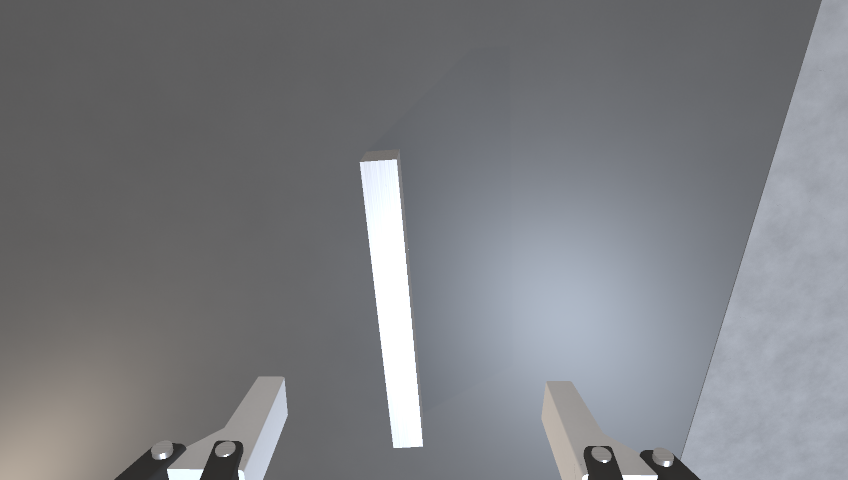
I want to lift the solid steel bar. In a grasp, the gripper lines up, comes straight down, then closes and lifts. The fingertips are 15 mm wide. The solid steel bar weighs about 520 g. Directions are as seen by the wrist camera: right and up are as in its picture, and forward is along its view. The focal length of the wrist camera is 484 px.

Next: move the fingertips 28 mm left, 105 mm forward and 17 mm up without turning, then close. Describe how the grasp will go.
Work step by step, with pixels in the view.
Open fingertips: (289, 299) and (441, 302)
Their height above the table: 5 mm
Way in: clear.
The fingers overlap it by 21 mm from their tips.
Width at the pads: 16 mm
Once gripped, the pads press on it head-on.
Weight: about 520 g
Center of mass: (396, 307), 1 mm horizontally from the middle of where it's gripped
The pads can hold that.
Answer: It's held firmly, and lifts cleanly.

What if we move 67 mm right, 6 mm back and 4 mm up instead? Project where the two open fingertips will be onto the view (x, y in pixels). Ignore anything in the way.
(506, 389) and (772, 393)

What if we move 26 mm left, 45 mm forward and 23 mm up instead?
(253, 303) and (451, 307)
